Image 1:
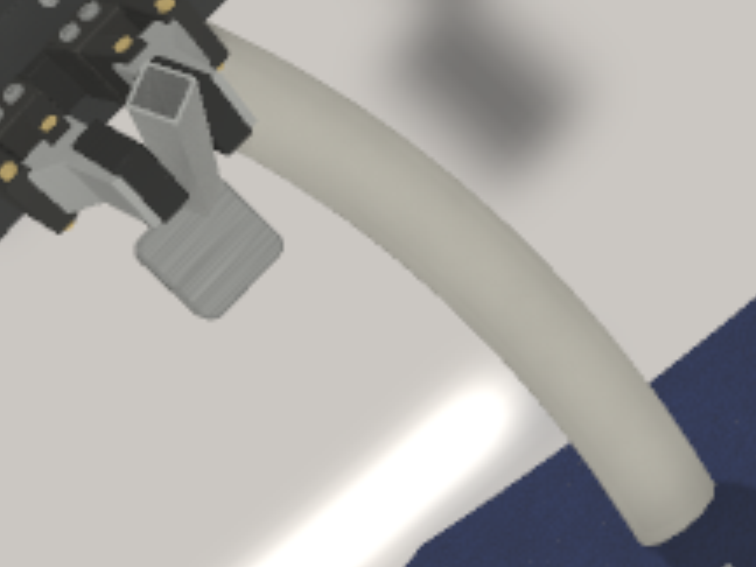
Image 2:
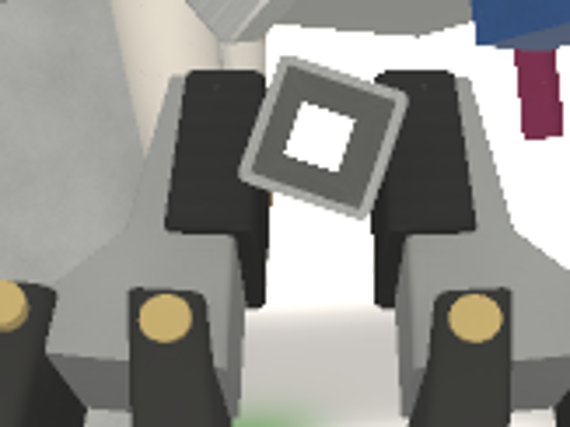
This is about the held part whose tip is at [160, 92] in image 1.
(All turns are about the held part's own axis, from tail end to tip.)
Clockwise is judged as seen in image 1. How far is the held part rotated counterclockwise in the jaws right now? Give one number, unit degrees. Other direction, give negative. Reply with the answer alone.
19

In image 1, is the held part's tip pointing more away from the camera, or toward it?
toward

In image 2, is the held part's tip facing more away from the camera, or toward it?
away
